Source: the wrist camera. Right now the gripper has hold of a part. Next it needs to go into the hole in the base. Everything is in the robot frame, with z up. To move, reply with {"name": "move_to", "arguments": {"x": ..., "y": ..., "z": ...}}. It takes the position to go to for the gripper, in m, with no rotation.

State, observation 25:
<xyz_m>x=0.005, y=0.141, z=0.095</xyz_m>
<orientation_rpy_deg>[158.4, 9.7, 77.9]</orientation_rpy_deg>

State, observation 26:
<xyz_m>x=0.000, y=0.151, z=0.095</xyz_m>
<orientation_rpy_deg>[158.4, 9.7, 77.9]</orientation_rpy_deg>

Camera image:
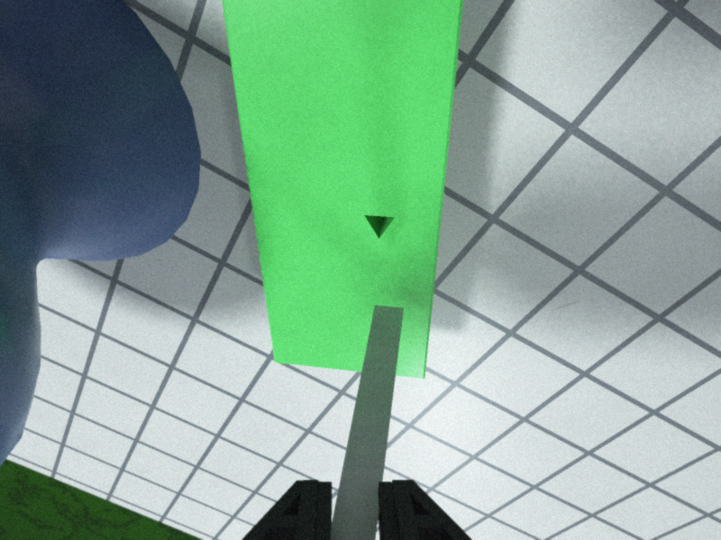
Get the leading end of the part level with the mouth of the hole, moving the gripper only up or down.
{"name": "move_to", "arguments": {"x": 0.000, "y": 0.151, "z": 0.083}}

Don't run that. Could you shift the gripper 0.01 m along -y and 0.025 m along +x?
{"name": "move_to", "arguments": {"x": 0.025, "y": 0.141, "z": 0.095}}

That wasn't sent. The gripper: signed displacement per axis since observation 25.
x=-0.005, y=0.010, z=0.000

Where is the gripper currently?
x=0.000, y=0.151, z=0.095
